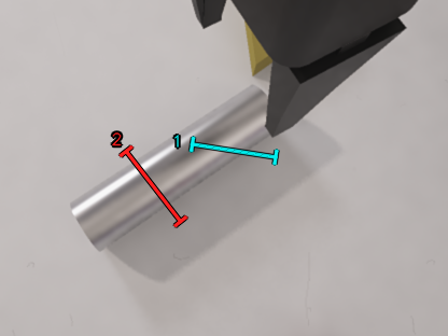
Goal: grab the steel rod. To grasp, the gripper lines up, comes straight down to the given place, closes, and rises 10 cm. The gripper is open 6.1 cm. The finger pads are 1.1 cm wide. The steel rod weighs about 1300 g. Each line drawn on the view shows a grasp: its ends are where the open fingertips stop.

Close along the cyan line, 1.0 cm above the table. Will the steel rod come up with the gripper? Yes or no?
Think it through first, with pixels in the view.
Open fingertips: [192, 144] and [275, 157]
Way in: a finger hits the steel rod at [190, 140].
Answer: No
